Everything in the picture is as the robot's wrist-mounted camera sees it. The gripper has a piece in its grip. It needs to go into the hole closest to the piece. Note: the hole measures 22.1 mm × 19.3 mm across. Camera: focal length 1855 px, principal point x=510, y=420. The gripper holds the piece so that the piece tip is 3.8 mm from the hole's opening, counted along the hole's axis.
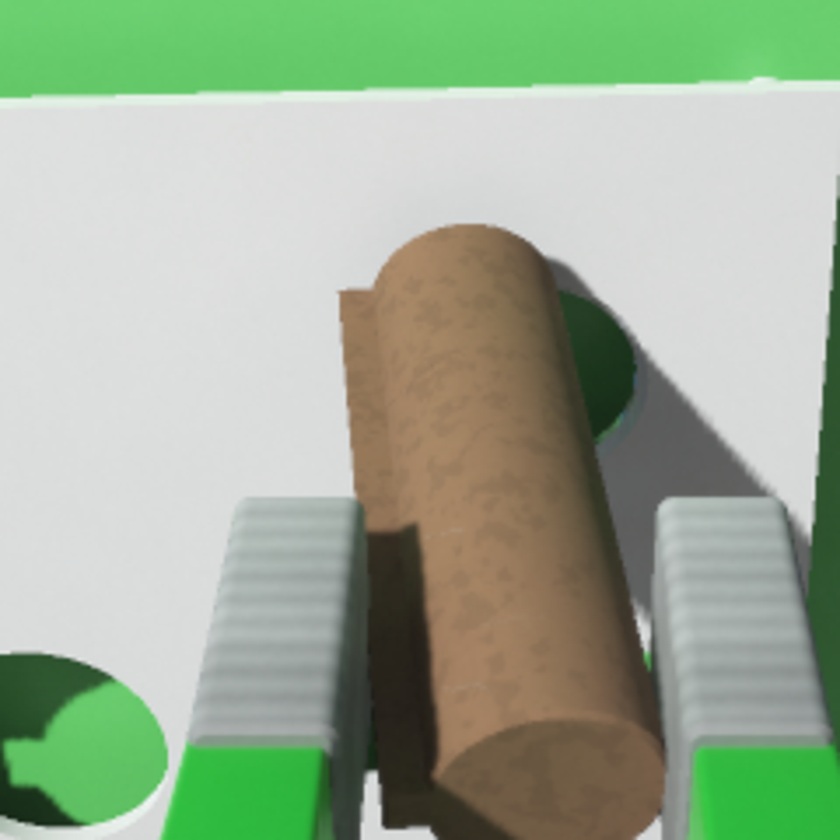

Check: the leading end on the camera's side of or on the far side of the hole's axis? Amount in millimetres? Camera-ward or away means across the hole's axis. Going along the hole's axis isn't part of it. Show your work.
Leading end at x=463, y=299, hole at x=536, y=383
Gap along the axis ≈ 3.8 mm
Pushed straight in, it lands at x=464, y=280
Its miss has a component of 101.9 px towards the camera
Scale that way ≈ 9.38 px/mm
Offset = 101.9 / 9.38 = 10.9 mm
So: camera's side, 10.9 mm
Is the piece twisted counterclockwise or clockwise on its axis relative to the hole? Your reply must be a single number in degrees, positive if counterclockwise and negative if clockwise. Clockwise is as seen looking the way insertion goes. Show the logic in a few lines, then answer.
Across its leading end, its midline runs from x=359, y=306 to x=566, y=292
Matched to the hole, that would run from x=359, y=307 to x=566, y=290
So it's rolled about 1° clockwise
So: -1
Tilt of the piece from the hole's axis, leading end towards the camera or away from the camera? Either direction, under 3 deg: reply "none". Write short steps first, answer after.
Leading end at x=463, y=299
50 mm back along its center line: x=535, y=718
If it were straight, that would be at x=446, y=643
The difference has a component of 82.7 px away from the camera
At about 11.38 px/mm, that's 82.7 / 11.38 = 7.3 mm
Its tail end leans asin(7.3 / 50) = 8° that way, so its leading end points towards the camera
So: towards
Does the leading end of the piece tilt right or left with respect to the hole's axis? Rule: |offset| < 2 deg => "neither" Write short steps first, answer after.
Leading end at x=463, y=299
50 mm back along its center line: x=535, y=718
If it were straight, that would be at x=446, y=643
The difference has a component of 89.4 px right
At about 14.56 px/mm, that's 89.4 / 14.56 = 6.1 mm
Its tail end leans asin(6.1 / 50) = 7° that way, so its leading end points left
So: left
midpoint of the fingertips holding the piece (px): x=511, y=596
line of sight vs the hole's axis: 30 deg
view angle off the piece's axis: 36 deg
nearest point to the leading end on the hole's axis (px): x=536, y=403
